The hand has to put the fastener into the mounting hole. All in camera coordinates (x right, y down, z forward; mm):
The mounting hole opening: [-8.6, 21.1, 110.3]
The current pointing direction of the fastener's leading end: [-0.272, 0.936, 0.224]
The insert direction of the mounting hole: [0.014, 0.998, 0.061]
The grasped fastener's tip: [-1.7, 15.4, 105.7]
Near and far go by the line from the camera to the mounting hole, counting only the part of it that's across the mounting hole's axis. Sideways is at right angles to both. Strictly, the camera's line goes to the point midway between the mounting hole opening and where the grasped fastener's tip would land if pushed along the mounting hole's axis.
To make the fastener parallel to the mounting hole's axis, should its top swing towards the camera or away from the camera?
Away

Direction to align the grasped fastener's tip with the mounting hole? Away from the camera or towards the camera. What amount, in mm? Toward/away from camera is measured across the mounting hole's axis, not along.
Away, 4.6 mm

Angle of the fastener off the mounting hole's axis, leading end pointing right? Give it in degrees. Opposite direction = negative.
-16

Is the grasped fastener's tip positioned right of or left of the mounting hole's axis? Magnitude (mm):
Right, 6.7 mm
